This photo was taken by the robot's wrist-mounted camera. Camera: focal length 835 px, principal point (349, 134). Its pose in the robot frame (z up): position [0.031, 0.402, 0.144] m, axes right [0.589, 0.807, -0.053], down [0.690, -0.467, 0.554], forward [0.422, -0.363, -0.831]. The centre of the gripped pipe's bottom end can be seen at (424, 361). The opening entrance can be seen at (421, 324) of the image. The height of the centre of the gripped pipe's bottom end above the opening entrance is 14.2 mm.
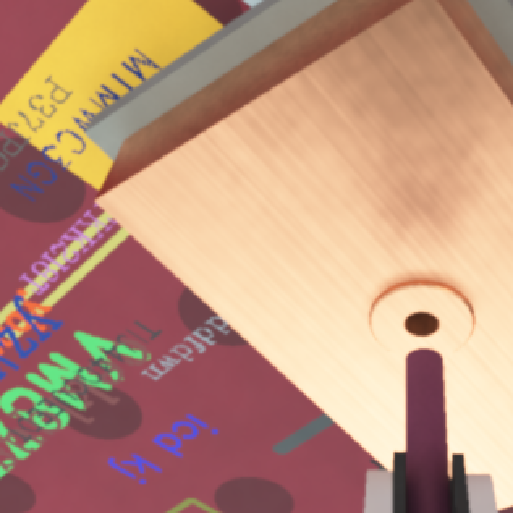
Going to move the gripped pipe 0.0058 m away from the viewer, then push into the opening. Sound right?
Yes. It's already straight, so go ahead.
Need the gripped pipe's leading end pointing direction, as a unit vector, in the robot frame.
[0.00, 0.00, -1.00]
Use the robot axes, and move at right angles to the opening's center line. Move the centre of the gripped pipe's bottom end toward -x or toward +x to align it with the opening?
+x
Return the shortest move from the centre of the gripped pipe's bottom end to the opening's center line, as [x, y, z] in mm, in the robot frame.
[4.7, -3.3, 0.0]
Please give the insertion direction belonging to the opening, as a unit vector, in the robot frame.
[0.00, 0.00, -1.00]
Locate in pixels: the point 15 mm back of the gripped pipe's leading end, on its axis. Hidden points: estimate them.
(426, 433)
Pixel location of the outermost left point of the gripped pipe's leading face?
(405, 361)
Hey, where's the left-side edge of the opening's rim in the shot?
(403, 324)
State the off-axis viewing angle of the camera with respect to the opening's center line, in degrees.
46
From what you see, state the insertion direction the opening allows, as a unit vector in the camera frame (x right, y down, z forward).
[0.05, -0.55, 0.83]
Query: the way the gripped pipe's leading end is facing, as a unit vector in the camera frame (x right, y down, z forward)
[0.05, -0.55, 0.83]
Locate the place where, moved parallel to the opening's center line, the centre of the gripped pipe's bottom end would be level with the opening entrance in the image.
(422, 303)
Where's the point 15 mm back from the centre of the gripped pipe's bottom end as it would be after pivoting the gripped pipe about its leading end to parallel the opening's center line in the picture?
(426, 433)
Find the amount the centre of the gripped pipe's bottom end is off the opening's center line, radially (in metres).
0.0058
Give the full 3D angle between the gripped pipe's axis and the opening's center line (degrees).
0
